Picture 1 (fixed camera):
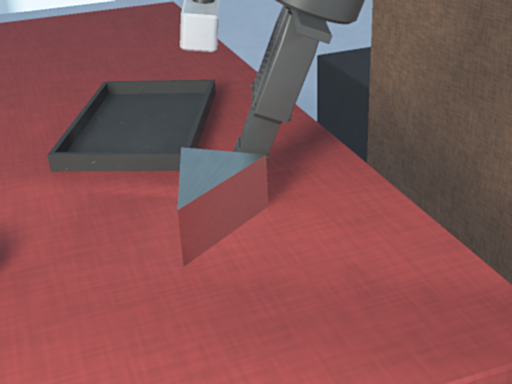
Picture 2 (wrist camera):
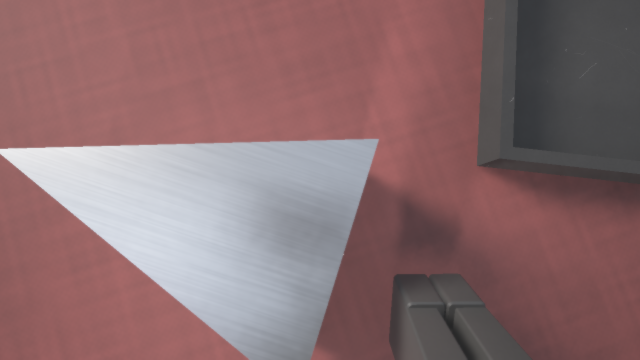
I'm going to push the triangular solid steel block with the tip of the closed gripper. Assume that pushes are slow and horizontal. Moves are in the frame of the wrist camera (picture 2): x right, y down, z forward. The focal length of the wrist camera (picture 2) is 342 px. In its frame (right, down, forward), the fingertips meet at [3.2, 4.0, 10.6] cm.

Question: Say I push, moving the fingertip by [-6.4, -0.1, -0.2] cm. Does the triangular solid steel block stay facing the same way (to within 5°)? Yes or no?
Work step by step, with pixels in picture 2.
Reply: The push goes from [424, 308] to [217, 306].
In picture 2, it goes mostly left.
The center of mass is at [241, 224].
The push's line passes below the center of mass.
Pushing left, below the center of mass, turns it clockwise.
Answer: No
